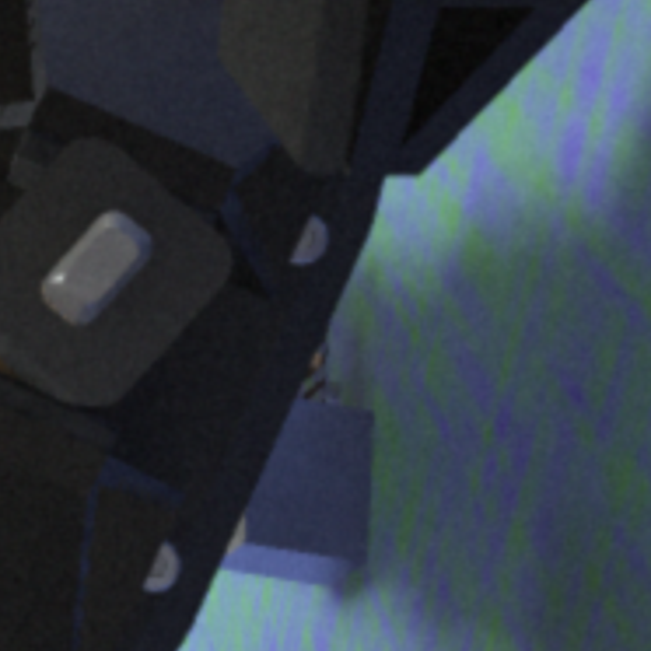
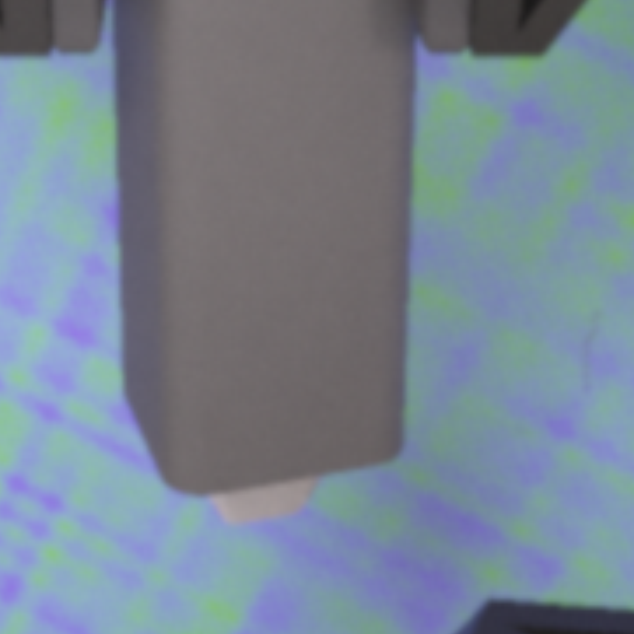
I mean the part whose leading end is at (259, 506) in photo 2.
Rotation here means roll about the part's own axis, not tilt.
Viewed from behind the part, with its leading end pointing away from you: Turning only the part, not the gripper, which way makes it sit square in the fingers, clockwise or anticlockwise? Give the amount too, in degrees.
Clockwise, 17°
